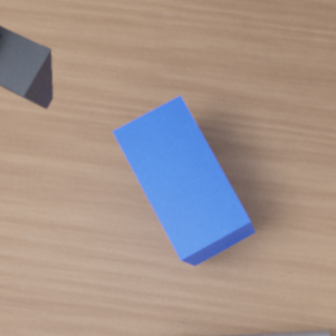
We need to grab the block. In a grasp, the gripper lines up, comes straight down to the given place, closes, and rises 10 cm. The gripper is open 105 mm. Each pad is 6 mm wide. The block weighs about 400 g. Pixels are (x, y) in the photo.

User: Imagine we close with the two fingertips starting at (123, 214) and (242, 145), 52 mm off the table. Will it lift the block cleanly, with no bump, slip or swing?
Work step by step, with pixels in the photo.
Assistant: Way in: clear.
The fingers overlap it by 17 mm from their tips.
Width at the pads: 57 mm
Once gripped, the pads press on it head-on.
Weight: about 400 g
Center of mass: (188, 184), 2 mm horizontally from the middle of where it's gripped
The pads can hold that.
Answer: Yes
